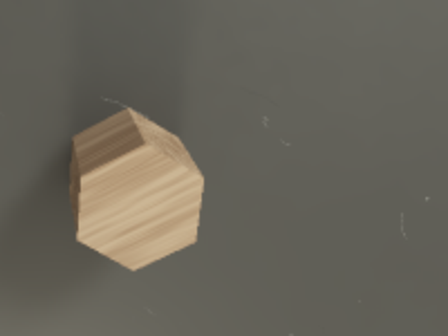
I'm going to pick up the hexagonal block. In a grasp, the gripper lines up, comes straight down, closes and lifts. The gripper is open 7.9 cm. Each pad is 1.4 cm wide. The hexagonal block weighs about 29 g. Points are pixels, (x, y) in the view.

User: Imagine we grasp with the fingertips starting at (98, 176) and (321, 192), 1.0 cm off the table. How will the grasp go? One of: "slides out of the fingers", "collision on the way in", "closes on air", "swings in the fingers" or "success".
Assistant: collision on the way in
